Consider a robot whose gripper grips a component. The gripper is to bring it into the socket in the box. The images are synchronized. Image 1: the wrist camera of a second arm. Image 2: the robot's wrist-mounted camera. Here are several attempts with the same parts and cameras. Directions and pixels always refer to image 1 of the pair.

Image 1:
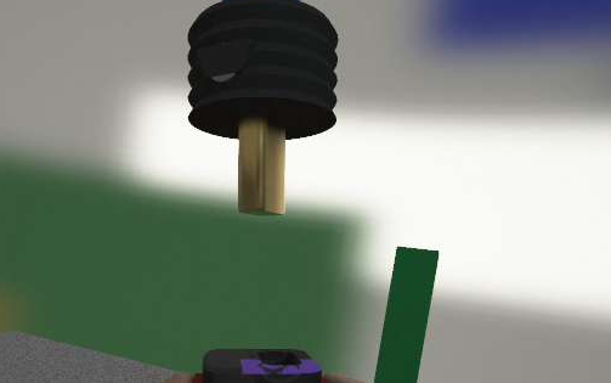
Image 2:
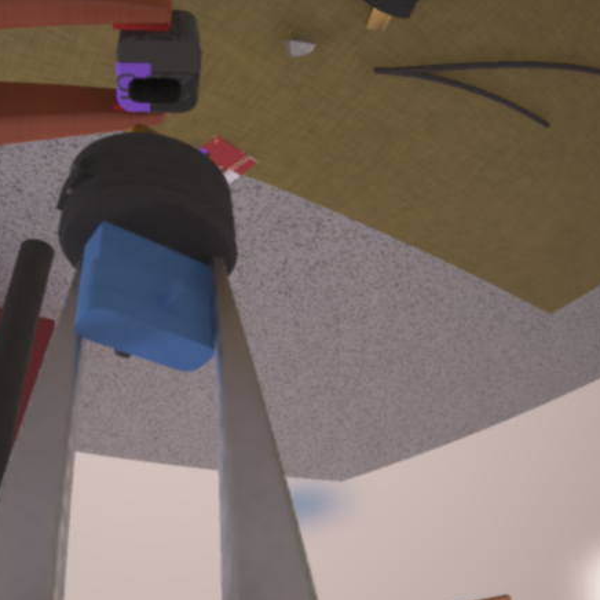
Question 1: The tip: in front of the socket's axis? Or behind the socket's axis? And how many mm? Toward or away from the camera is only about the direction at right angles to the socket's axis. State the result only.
0.8 mm in front
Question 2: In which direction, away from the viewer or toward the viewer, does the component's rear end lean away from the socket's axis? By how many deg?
0°
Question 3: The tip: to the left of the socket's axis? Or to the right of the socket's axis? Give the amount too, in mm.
4.9 mm left
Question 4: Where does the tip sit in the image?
(261, 213)
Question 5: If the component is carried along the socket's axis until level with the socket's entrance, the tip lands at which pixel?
(260, 358)

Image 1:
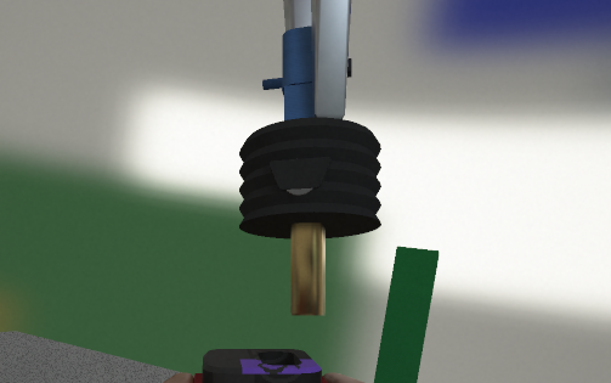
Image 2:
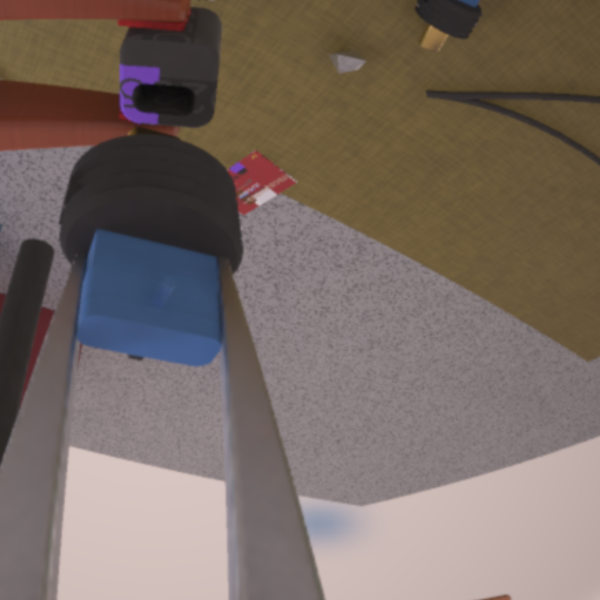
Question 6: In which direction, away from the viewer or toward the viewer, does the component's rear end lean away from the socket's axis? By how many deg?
6° away
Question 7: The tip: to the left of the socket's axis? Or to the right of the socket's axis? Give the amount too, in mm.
7.7 mm right
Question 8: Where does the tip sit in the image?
(308, 315)
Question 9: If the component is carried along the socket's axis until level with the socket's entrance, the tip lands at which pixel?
(307, 358)

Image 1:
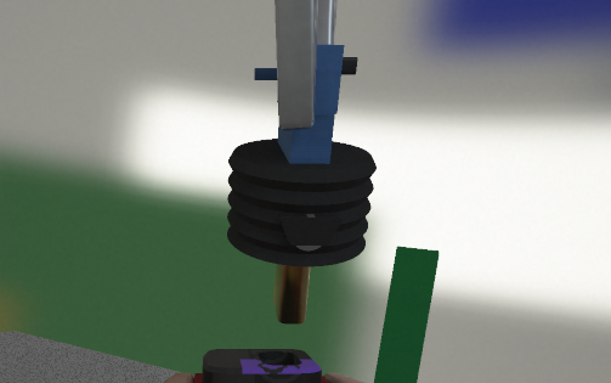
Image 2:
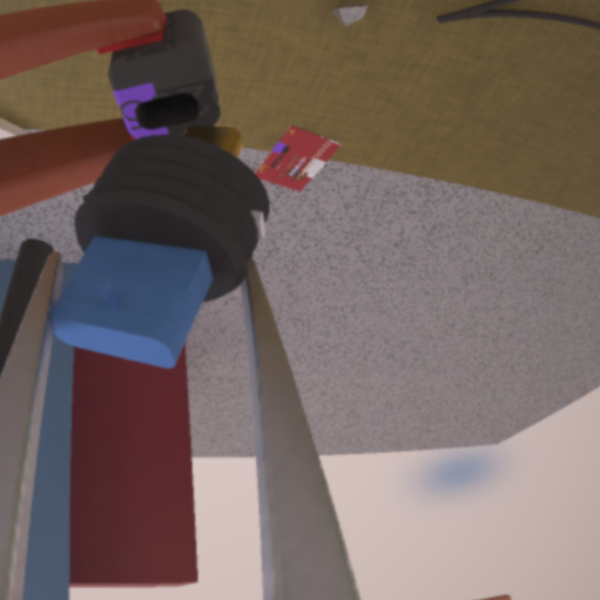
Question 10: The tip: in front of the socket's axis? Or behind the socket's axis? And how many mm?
13.2 mm behind
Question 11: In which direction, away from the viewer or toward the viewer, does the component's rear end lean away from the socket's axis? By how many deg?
22° toward
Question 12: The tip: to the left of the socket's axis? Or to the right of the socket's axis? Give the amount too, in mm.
2.6 mm right
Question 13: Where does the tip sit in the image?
(288, 310)
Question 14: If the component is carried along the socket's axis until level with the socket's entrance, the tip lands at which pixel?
(288, 349)

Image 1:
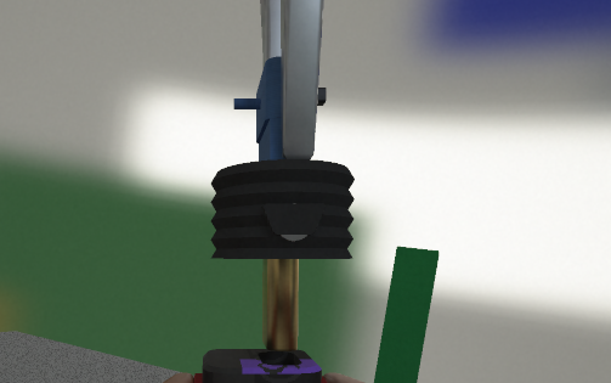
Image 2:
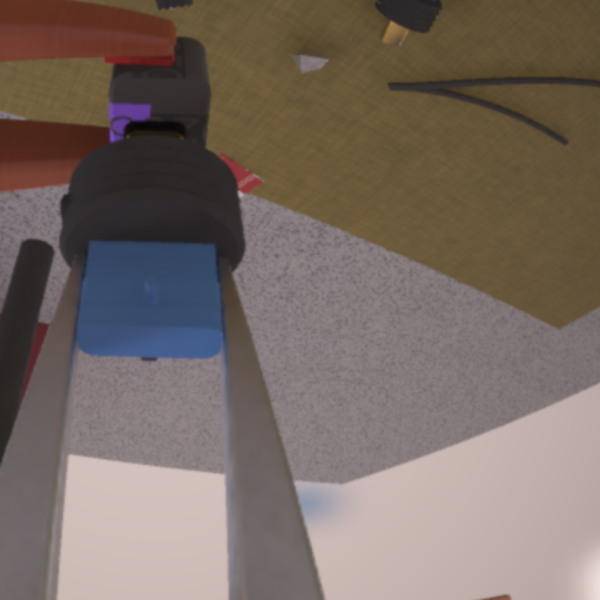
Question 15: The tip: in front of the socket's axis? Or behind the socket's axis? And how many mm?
0.0 mm
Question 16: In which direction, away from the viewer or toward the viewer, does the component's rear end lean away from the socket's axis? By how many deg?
0°
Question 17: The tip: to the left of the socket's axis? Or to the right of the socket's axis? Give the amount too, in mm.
0.0 mm
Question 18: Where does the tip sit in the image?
(279, 345)
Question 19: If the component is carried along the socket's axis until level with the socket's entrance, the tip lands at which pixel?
(279, 358)
